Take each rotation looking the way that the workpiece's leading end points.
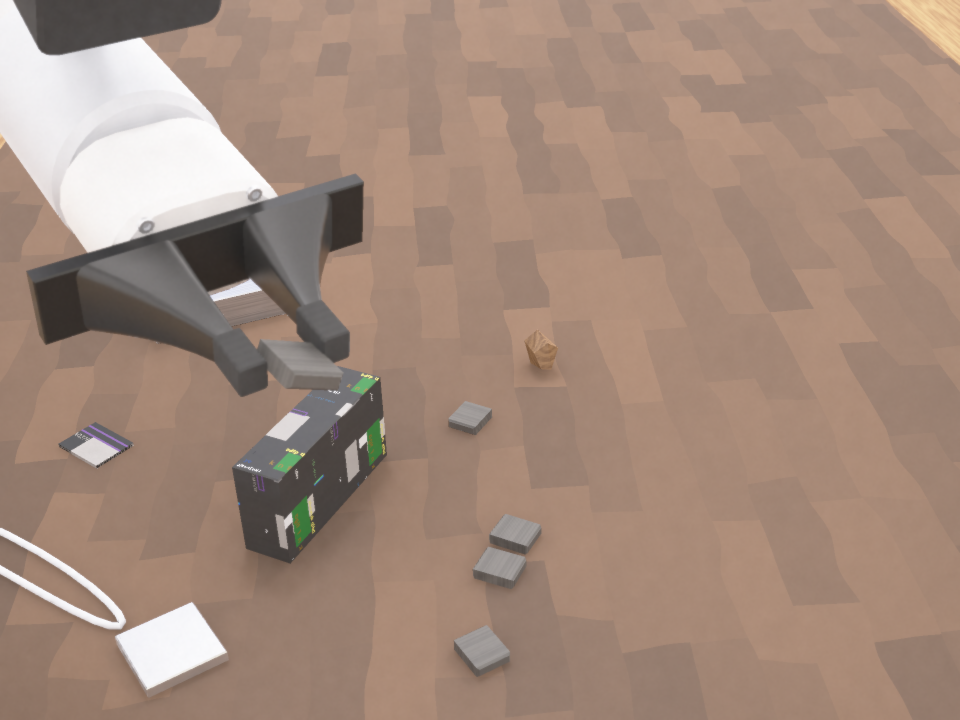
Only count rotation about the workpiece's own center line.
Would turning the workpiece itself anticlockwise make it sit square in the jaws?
No
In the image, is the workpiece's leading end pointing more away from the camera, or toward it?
Toward
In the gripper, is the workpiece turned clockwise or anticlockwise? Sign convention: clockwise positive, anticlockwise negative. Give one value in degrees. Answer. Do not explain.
-25
